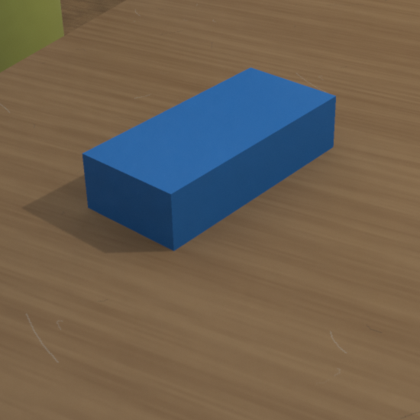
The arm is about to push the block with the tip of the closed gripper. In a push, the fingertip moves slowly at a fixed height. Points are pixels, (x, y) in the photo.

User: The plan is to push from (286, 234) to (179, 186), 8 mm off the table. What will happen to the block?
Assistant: It slides, and turns clockwise by about 25° (seen from above).
